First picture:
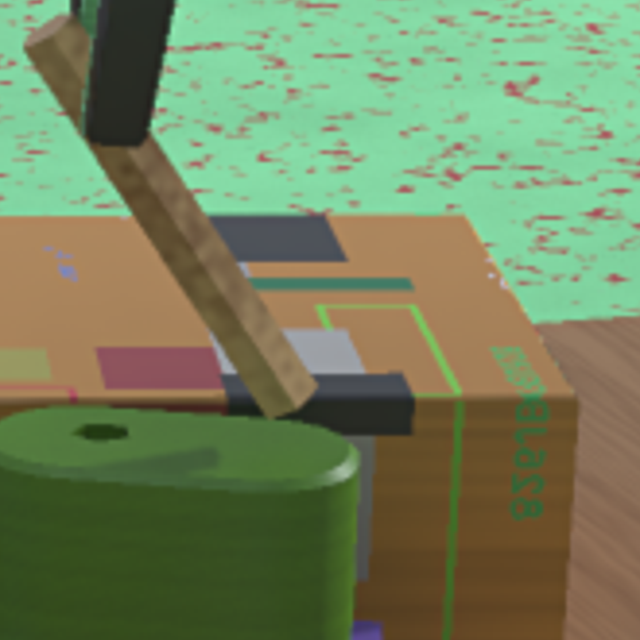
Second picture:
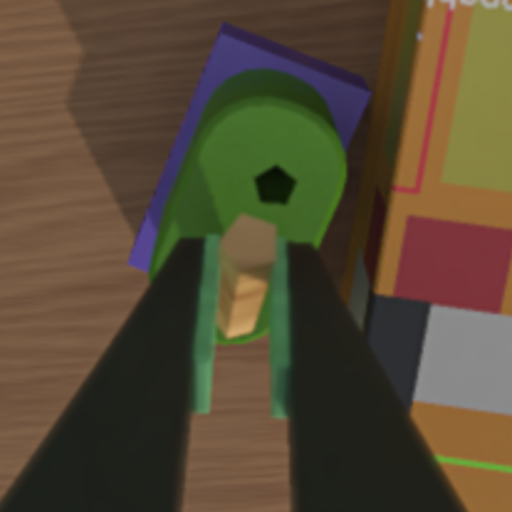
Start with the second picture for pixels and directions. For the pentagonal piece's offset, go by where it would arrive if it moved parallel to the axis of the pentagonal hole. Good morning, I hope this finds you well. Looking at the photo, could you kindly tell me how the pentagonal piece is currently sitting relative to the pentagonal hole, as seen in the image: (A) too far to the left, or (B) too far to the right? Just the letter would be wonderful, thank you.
A

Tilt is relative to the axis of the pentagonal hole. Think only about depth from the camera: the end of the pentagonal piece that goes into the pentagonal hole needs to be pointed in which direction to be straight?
Toward the camera

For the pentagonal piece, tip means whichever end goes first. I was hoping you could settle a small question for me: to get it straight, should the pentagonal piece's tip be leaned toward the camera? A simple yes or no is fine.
Yes

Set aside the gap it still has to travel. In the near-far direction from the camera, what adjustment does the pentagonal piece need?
Move it nearer the camera.

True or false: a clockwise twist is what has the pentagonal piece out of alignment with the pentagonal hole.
False

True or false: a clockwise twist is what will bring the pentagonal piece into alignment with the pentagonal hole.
True

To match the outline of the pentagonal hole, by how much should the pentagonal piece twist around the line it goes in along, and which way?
Clockwise, 20°.

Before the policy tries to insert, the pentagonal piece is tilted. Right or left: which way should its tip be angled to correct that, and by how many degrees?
Right, 3 degrees

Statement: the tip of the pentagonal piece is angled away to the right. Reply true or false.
false
